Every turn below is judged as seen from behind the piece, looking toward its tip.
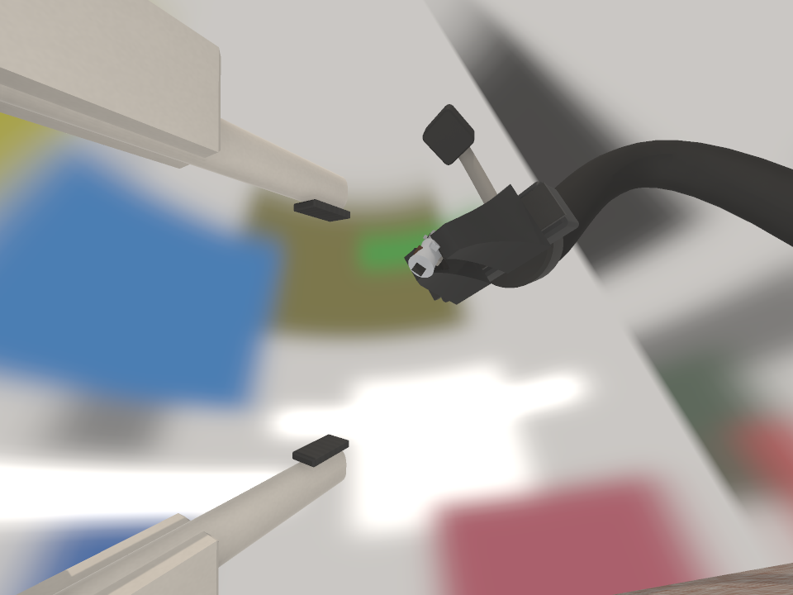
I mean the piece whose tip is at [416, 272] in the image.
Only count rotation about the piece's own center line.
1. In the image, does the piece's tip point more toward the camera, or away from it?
Toward
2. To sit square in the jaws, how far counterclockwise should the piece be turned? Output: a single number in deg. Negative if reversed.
15.3
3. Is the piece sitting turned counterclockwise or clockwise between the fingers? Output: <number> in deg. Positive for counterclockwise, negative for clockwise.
-15.3
